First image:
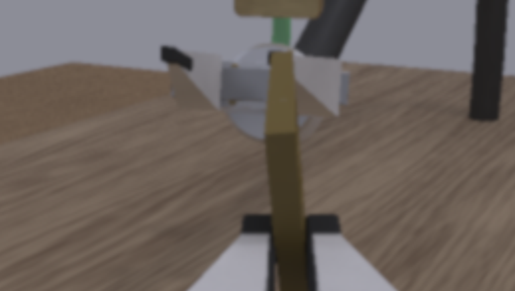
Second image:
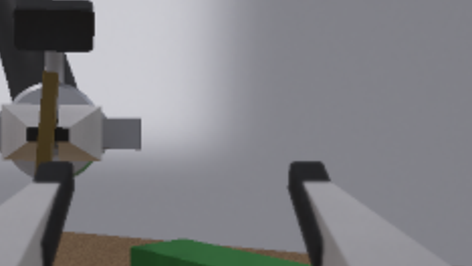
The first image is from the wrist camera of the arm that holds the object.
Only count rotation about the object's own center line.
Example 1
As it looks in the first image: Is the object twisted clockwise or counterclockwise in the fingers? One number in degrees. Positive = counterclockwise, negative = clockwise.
+5
